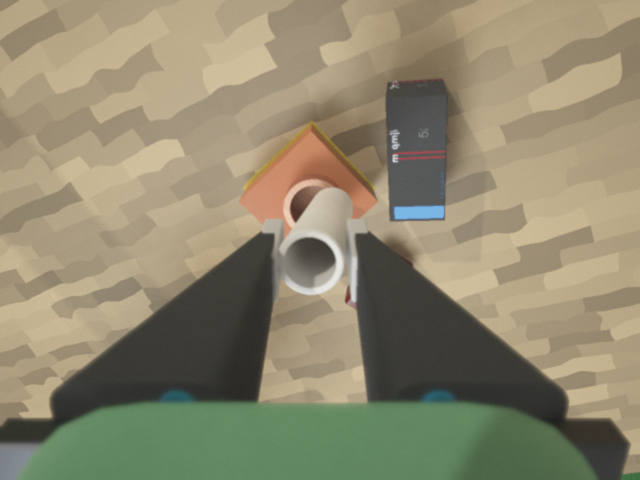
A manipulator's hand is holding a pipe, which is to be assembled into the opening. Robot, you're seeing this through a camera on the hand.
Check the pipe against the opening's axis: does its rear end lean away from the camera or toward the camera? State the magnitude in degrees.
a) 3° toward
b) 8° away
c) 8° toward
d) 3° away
c

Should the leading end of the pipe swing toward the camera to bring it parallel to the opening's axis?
yes

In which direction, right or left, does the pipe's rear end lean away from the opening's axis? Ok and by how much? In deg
5° left

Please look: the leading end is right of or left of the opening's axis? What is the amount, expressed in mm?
9 mm right

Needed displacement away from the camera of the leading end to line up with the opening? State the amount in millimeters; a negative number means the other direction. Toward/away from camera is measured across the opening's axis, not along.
1

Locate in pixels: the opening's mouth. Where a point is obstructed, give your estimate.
(313, 208)

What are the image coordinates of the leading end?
(332, 208)

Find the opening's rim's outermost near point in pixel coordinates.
(313, 185)

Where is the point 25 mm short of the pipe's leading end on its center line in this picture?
(328, 218)

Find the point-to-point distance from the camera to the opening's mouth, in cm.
23.6 cm

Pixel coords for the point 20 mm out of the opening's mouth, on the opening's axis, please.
(313, 222)

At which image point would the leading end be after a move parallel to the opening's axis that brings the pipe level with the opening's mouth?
(332, 207)

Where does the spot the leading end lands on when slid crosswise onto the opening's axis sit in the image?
(313, 210)
